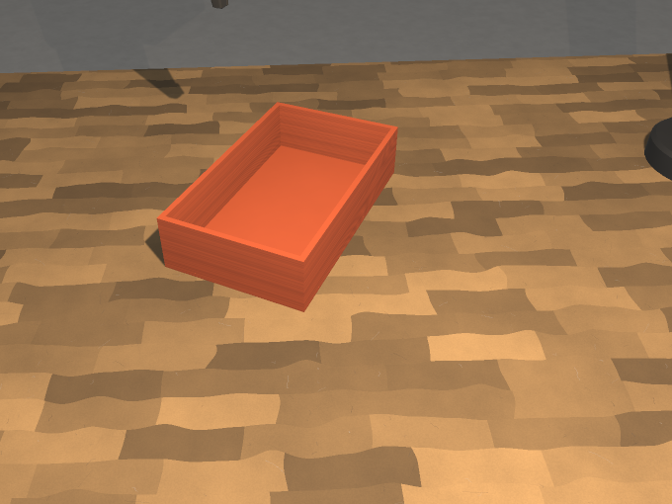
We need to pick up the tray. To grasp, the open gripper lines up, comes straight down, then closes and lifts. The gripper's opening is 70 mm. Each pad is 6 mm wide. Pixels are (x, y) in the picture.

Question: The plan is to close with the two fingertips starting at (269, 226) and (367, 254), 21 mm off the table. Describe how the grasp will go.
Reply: It's held firmly, and lifts cleanly.
